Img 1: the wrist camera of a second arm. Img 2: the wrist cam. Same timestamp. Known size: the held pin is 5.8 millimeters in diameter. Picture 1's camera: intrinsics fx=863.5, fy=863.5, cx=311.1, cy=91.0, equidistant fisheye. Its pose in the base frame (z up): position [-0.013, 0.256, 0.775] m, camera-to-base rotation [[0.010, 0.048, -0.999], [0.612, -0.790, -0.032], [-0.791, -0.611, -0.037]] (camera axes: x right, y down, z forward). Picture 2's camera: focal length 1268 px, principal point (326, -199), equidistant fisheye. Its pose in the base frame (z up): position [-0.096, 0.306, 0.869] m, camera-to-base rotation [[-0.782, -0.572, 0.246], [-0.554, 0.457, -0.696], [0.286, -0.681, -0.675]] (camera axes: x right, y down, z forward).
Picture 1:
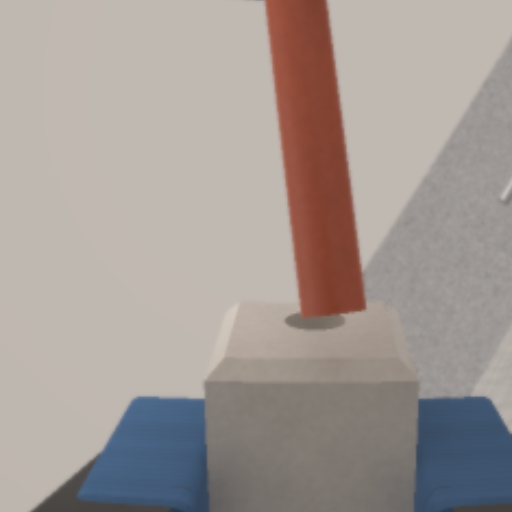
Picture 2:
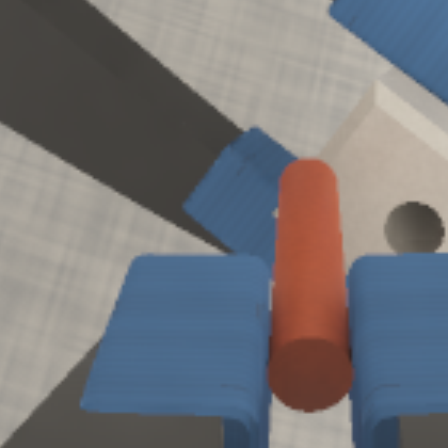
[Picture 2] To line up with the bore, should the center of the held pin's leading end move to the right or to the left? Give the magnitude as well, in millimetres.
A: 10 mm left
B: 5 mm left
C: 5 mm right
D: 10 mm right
D

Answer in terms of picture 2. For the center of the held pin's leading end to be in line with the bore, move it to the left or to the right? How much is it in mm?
10 mm right

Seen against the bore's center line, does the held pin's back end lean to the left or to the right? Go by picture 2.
right

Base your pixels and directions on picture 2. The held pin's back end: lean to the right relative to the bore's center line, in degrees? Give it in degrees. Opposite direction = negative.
16

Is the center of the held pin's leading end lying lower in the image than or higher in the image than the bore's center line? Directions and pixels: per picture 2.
higher

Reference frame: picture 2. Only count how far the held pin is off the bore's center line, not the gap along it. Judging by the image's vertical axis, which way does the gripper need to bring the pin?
Down

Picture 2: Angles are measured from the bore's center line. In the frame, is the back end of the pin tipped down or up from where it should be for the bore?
down
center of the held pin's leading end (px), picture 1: (334, 313)
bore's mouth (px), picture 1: (315, 320)
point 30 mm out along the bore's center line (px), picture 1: (315, 23)
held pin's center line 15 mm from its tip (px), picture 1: (313, 147)
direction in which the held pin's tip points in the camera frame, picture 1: [0.12, 0.97, -0.21]
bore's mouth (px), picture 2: (414, 230)
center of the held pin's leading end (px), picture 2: (308, 185)
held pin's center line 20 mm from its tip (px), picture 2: (309, 253)
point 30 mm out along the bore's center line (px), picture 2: (339, 329)
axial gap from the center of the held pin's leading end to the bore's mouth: 4 mm
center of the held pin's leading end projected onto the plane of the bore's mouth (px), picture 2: (320, 175)
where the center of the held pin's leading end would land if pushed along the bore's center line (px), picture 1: (333, 358)

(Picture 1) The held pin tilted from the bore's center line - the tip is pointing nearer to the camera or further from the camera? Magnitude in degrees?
15 degrees nearer
